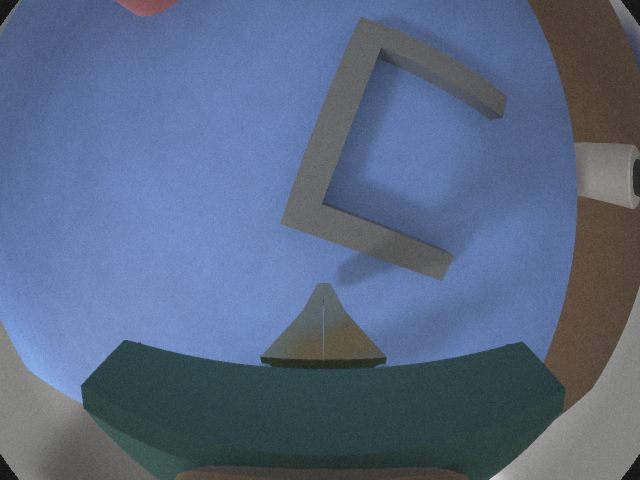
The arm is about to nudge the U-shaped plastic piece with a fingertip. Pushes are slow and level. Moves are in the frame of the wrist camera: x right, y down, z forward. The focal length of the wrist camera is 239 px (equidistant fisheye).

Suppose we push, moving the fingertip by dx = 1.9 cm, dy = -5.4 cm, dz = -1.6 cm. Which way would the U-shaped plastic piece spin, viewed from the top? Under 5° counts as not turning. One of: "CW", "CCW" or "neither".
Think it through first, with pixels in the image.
The push goes from (323, 292) to (357, 205).
In the image, it goes mostly up.
The center of mass is at (387, 136).
The push's line passes through the center of mass.
Pushing up, through the center of mass, slides it with almost no turn.
Answer: neither
